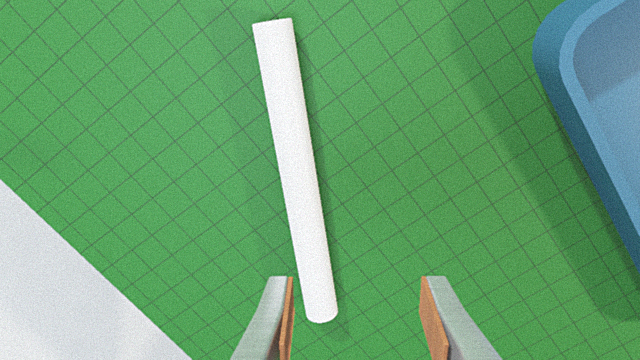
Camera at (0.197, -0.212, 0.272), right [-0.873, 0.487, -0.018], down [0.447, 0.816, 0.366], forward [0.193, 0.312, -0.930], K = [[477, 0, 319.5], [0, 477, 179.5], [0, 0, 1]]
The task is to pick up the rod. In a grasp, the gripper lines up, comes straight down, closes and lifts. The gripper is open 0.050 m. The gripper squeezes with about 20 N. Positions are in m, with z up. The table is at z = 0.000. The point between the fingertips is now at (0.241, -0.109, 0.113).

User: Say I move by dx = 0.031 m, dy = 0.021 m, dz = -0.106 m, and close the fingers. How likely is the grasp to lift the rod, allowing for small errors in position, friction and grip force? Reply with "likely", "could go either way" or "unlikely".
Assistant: likely

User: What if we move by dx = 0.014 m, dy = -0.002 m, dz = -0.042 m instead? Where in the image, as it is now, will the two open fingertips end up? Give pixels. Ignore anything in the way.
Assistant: (273, 251) and (376, 251)
